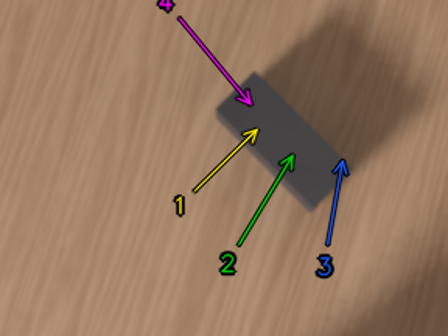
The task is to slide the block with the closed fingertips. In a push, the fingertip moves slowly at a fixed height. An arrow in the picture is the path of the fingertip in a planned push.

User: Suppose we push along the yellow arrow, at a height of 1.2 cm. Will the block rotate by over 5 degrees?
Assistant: Yes.
